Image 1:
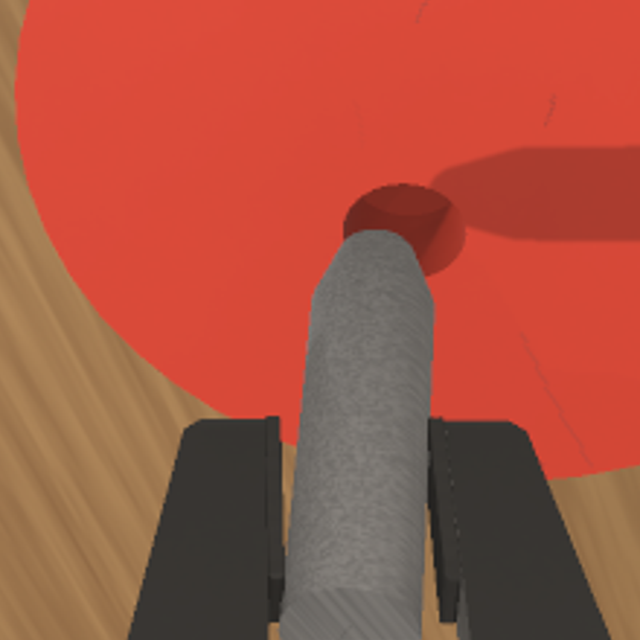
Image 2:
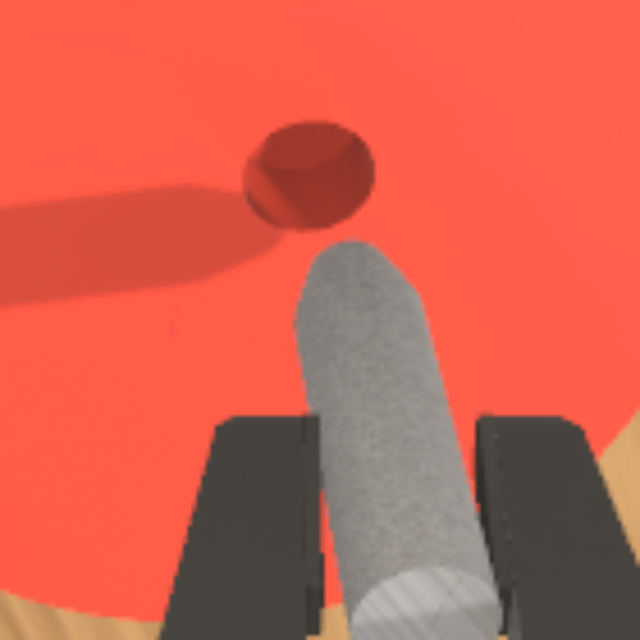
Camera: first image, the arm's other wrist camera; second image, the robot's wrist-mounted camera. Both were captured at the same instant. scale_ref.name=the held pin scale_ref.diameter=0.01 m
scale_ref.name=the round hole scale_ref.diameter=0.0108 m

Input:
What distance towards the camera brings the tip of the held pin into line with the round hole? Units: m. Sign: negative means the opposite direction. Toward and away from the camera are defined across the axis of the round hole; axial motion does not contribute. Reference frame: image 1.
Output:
-0.0038
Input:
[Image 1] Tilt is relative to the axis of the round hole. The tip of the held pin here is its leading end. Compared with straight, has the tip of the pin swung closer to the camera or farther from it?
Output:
closer
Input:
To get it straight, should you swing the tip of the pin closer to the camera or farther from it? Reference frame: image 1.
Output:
farther
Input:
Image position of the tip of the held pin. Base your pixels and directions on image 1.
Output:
(376, 258)
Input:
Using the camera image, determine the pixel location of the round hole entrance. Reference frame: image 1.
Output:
(404, 232)
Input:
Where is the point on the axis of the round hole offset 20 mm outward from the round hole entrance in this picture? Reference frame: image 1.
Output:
(394, 389)
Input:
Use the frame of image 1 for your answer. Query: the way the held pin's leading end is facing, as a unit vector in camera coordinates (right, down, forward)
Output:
[0.09, -0.70, 0.71]
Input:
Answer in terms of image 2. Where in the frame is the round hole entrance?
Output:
(309, 177)
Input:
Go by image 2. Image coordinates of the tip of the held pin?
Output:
(348, 274)
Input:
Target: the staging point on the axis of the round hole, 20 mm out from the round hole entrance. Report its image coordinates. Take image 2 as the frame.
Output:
(340, 330)
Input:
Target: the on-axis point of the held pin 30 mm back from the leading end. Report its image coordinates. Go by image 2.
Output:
(404, 526)
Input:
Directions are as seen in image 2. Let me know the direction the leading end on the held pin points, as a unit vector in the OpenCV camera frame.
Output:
[-0.10, -0.60, 0.79]
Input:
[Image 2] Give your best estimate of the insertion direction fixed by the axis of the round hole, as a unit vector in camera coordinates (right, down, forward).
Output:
[-0.10, -0.62, 0.77]
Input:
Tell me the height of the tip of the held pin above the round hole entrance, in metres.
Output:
0.0083 m
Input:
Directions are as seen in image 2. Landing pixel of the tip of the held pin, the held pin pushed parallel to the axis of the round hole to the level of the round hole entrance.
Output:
(335, 214)
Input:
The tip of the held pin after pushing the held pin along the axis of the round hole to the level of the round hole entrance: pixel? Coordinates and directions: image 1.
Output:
(380, 197)
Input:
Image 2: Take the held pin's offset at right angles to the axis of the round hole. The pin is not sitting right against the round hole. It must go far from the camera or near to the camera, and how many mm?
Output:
Near to the camera, by 4.1 mm.
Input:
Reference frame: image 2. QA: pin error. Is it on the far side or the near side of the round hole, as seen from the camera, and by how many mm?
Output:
Far side, 4.1 mm
